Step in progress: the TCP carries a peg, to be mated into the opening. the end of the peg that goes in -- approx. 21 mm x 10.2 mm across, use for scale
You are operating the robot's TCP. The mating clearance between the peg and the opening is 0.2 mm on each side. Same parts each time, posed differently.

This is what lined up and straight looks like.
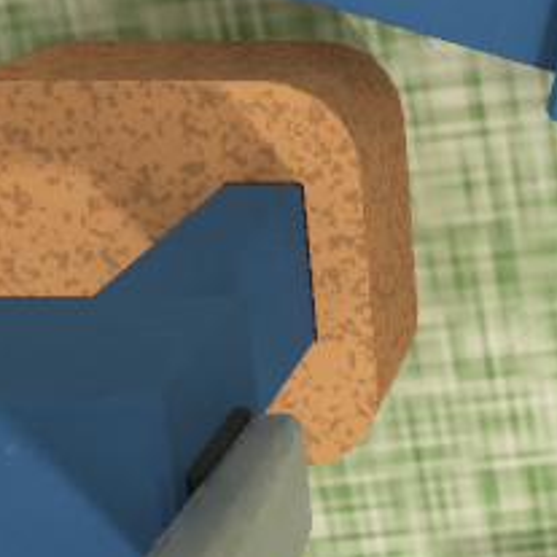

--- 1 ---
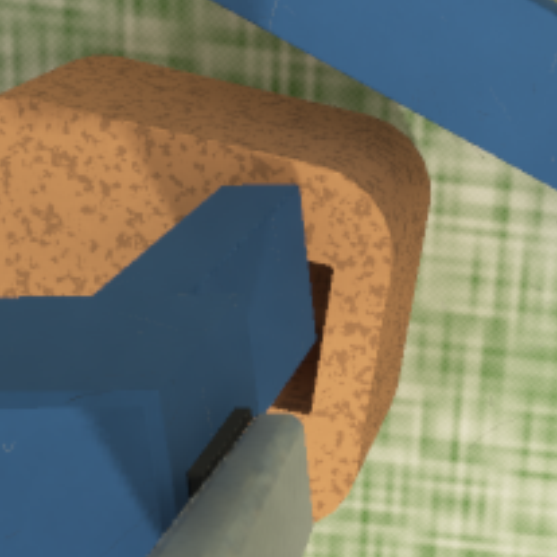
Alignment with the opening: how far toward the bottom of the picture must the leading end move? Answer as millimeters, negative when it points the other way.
9.8
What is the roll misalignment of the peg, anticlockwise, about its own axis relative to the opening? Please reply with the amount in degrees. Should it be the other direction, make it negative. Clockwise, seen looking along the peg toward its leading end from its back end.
14

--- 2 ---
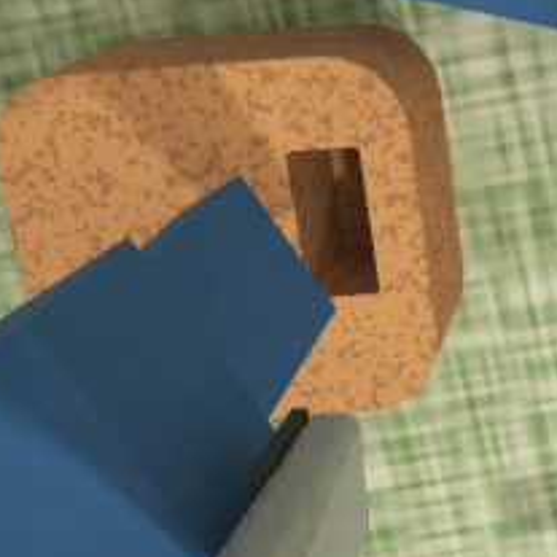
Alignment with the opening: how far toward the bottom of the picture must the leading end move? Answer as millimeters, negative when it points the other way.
0.7
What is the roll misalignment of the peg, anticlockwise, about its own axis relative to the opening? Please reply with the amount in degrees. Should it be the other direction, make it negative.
27

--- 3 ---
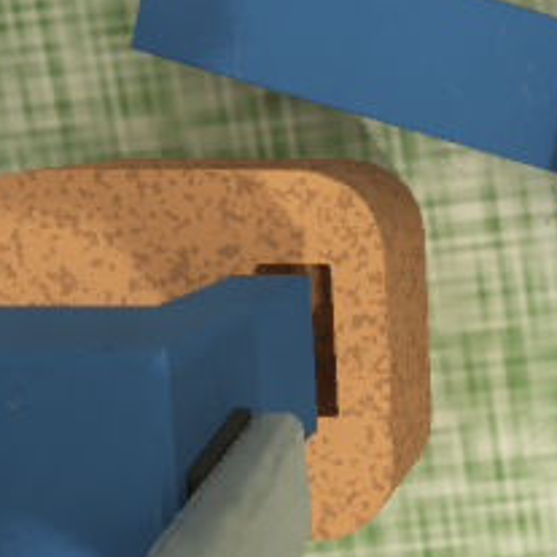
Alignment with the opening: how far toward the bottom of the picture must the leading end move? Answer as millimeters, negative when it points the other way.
0.0
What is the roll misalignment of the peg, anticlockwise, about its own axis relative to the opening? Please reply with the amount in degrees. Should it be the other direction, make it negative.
0

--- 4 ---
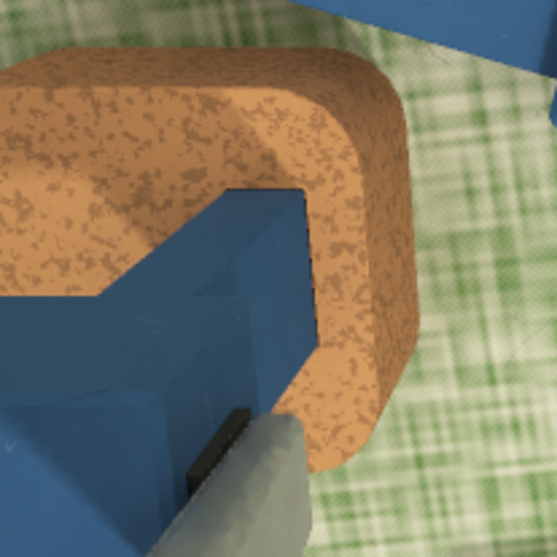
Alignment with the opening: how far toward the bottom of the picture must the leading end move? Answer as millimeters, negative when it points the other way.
0.0
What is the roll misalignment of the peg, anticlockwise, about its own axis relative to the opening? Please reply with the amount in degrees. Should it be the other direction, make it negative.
0
